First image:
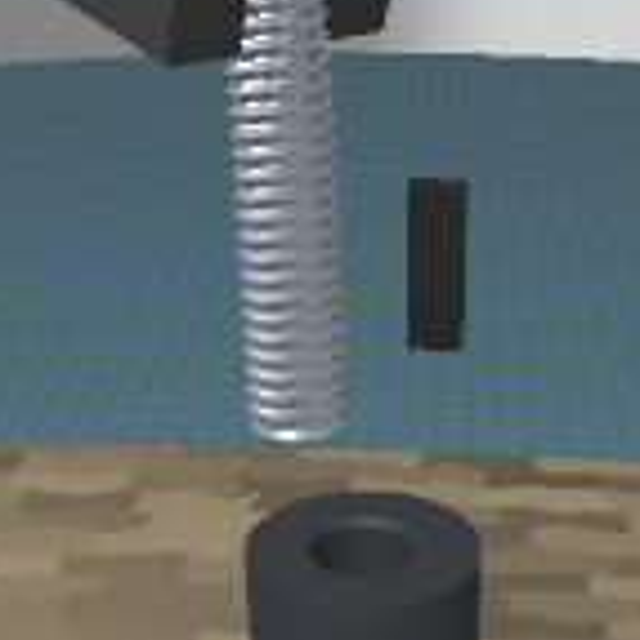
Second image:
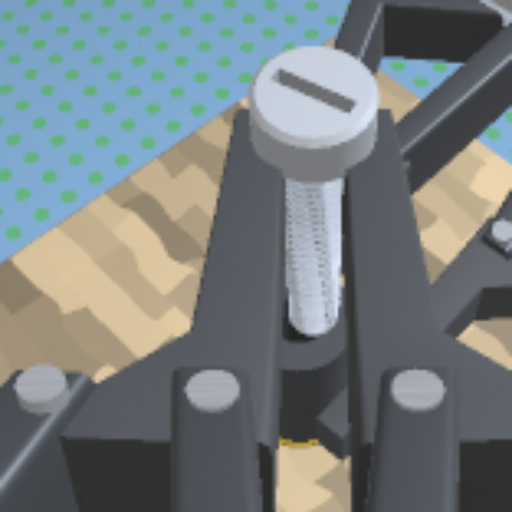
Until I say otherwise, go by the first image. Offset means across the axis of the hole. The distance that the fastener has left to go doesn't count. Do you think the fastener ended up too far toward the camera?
No

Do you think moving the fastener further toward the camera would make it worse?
No

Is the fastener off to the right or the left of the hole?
It's off to the left.
